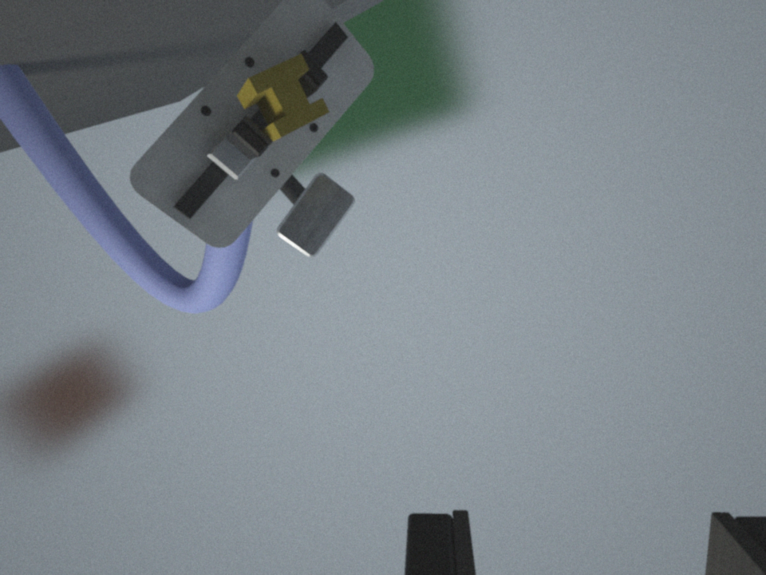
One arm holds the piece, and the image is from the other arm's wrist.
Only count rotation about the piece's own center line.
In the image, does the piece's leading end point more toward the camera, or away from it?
toward

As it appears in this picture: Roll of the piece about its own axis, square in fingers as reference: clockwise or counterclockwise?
clockwise

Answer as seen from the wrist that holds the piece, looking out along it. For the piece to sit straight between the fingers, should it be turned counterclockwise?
no
